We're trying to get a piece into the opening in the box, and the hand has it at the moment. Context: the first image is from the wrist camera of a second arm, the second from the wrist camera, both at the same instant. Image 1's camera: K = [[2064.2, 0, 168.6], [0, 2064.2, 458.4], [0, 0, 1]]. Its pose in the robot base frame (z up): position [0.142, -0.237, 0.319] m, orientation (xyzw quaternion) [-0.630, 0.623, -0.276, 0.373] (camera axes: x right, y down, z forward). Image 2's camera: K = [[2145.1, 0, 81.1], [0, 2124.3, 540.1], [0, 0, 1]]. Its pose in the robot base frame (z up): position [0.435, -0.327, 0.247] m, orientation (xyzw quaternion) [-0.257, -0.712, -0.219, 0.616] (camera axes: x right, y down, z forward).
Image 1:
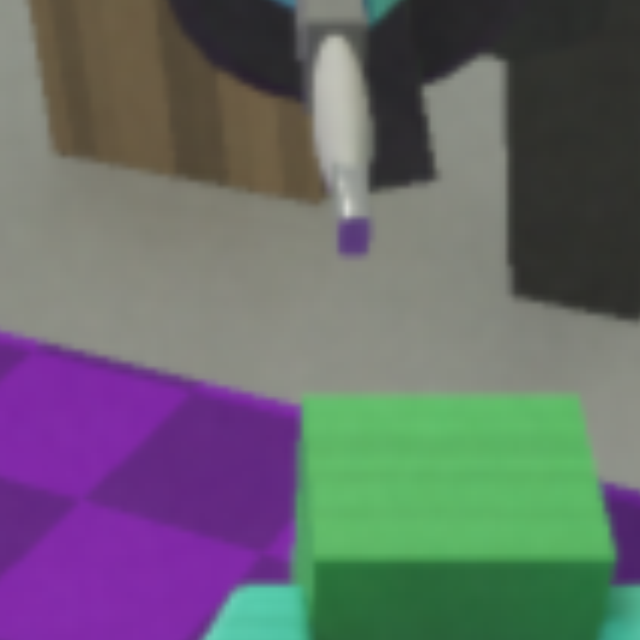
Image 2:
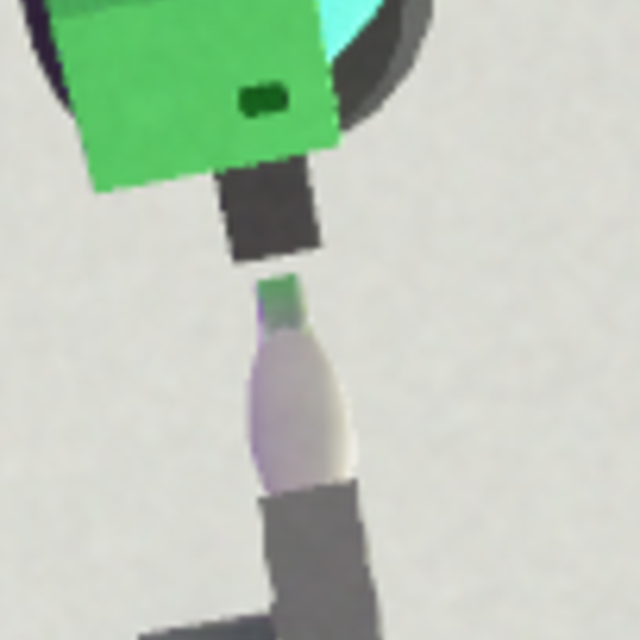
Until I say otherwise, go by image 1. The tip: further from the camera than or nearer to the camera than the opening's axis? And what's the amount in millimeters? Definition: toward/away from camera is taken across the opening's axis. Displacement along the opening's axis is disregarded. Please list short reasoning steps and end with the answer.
Image 1: tip at (354, 237), opening at (393, 461)
Image 2: tip at (279, 289), opening at (262, 99)
Let g be the gap along the axis, d the offset away from image 1's camera, and s the offset to the right in image 1
s ≈ -0.9 mm
In image 1 it looks 18.3 mm out along the axis: 0.68 g - 0.74 d = 18.3
In image 2 it looks -1.0 mm across the axis (right is positive): -0.99 d + 0.13 s = -1.0
Solving: g = 27.9 mm, d = 0.9 mm
Answer: 0.9 mm further
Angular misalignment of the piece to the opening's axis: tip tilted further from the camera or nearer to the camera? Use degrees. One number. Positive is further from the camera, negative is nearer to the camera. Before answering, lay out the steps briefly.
Tip at (354, 237)
30 mm back along its center line: (332, 42)
If it were straight, that would be at (332, 42)
The difference has a component of 0.0 px further from the camera
At about 9.57 px/mm, that's 0.0 / 9.57 = 0.0 mm
Its tail end leans asin(0.0 / 30) = 0° that way
Answer: 0
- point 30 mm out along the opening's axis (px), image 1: (363, 212)
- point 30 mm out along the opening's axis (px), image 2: (292, 293)
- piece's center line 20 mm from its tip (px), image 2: (302, 446)
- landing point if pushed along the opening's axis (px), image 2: (252, 109)
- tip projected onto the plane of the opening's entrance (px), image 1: (381, 473)
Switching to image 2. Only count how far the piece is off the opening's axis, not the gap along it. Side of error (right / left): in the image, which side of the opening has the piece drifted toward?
Left
